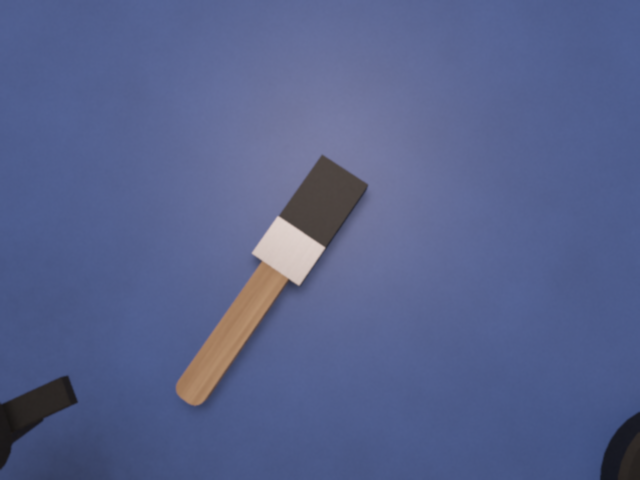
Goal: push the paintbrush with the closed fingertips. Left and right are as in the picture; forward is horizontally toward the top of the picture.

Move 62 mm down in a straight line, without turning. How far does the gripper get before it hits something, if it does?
About 53 mm
